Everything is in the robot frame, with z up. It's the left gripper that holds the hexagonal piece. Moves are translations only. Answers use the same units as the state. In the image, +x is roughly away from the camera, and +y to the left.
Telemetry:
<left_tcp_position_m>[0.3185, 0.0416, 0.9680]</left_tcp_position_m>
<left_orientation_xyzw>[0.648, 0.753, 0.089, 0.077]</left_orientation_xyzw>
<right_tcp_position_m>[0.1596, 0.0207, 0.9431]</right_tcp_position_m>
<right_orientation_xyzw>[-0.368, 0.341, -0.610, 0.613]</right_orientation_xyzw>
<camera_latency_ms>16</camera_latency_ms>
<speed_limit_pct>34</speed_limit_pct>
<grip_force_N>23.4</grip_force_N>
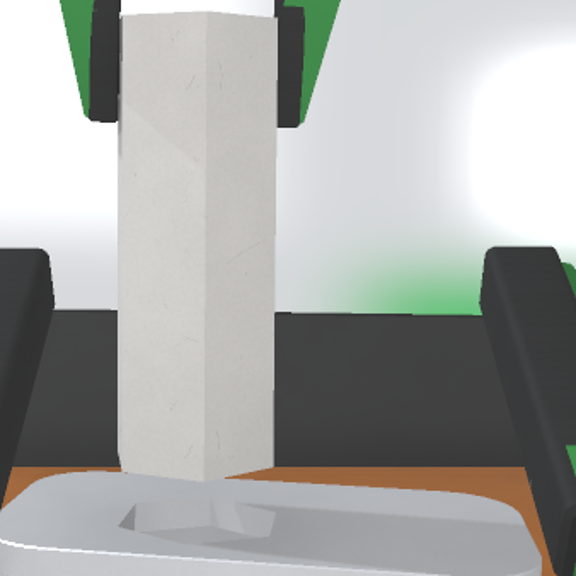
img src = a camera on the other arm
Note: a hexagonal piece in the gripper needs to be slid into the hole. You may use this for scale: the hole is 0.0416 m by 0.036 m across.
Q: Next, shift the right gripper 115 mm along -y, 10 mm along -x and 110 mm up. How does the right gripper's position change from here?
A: [-0.0100, -0.1150, 0.1100]
